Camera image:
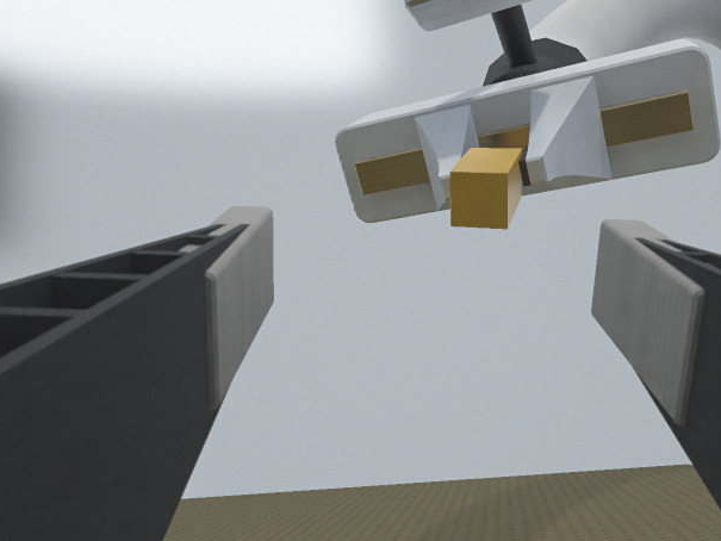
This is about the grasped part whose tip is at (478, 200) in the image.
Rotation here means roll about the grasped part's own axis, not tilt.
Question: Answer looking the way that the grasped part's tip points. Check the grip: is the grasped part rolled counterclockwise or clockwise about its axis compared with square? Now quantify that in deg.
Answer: counterclockwise, 13 deg
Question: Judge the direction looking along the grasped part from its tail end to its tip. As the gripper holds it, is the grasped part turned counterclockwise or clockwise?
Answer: counterclockwise
